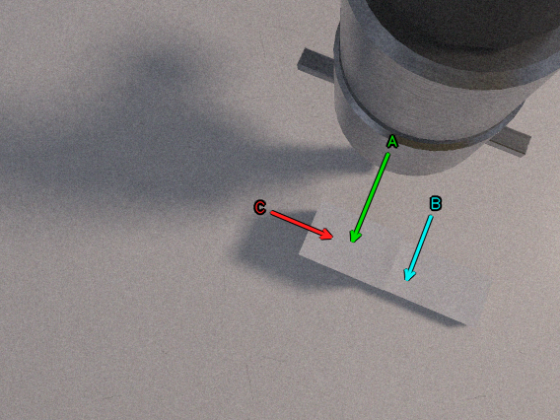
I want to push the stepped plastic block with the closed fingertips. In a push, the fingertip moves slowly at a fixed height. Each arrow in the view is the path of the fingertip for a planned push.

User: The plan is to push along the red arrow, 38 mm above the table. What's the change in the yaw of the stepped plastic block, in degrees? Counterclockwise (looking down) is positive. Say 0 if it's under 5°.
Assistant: 0
